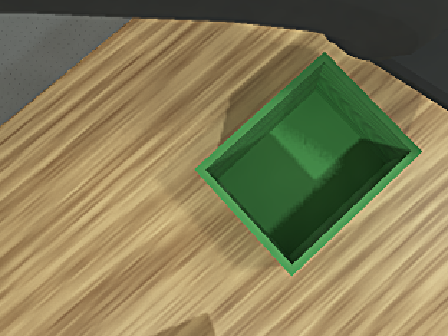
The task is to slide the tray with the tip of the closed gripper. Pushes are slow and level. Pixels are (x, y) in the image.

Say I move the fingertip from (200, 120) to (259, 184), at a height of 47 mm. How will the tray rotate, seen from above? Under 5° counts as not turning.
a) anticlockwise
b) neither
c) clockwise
a
